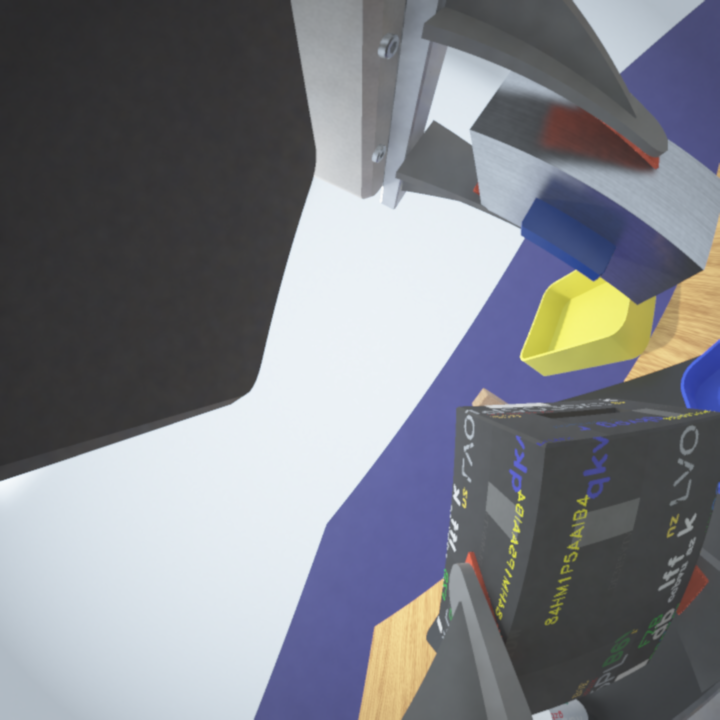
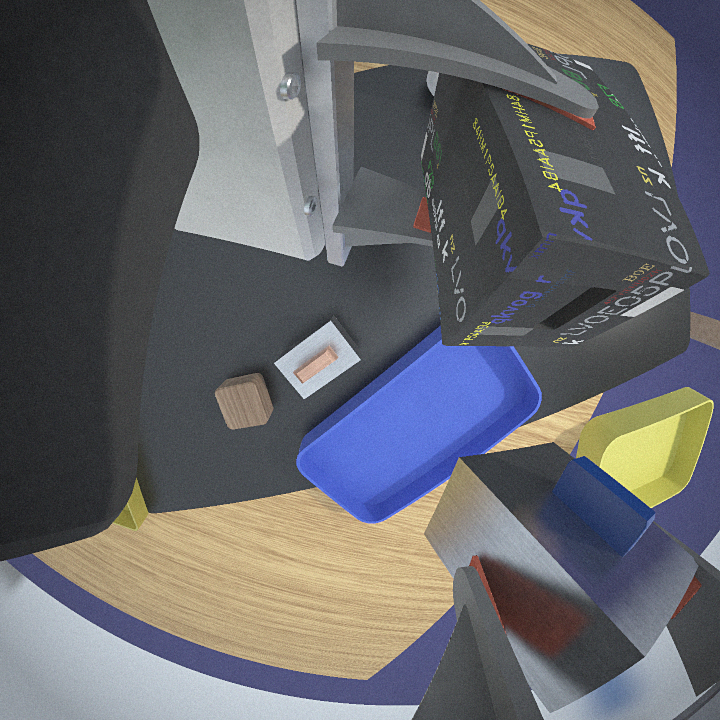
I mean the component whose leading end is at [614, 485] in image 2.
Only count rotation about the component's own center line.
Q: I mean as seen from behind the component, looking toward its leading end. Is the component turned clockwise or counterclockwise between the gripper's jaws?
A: Clockwise

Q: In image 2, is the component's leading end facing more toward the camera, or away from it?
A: Toward

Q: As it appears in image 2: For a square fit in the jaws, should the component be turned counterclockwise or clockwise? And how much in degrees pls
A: 20° clockwise

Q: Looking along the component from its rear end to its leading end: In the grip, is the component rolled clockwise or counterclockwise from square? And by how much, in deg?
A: 20° clockwise
